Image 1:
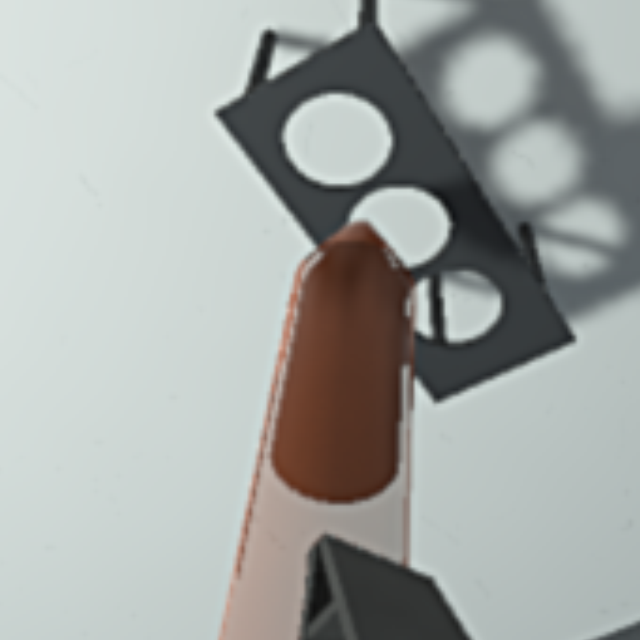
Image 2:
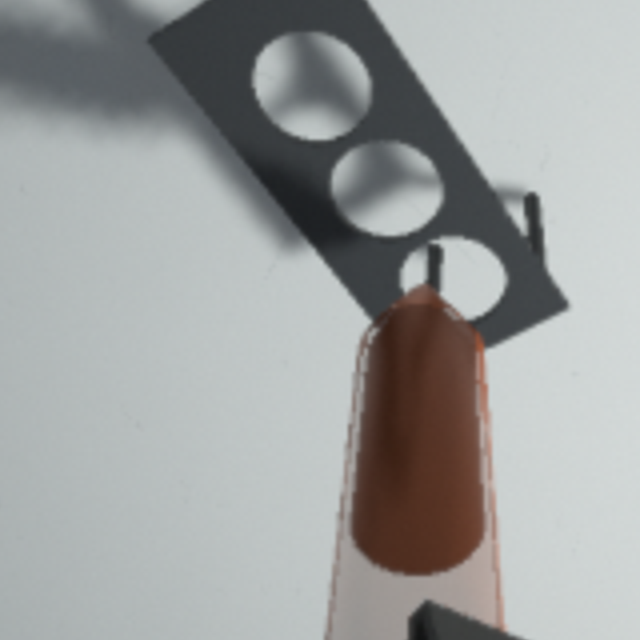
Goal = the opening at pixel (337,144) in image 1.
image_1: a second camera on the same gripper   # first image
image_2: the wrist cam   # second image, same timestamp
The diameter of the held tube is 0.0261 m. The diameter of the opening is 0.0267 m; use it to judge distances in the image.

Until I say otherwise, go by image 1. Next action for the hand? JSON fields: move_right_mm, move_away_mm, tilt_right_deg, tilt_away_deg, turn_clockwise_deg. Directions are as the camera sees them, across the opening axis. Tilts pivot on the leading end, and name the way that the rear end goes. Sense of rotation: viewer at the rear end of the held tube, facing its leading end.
{"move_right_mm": -6.9, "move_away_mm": -10.6, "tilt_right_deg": 2, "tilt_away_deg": -1, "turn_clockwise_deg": 0}
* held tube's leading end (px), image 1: (361, 231)
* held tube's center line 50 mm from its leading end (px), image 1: (344, 375)
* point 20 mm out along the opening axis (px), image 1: (333, 183)
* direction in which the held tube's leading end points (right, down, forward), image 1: [0.05, -0.54, 0.84]
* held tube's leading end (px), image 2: (422, 296)
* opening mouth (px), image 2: (453, 284)
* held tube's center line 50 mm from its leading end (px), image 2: (419, 442)
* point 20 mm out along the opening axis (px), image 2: (450, 329)
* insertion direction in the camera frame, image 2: [0.00, -0.53, 0.85]
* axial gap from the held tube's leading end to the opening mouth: 22.8 mm
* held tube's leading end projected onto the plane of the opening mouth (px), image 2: (427, 246)
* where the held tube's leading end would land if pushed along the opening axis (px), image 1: (362, 183)

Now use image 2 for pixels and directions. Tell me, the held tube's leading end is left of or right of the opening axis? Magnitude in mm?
left, 7.1 mm

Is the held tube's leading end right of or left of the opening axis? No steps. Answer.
left
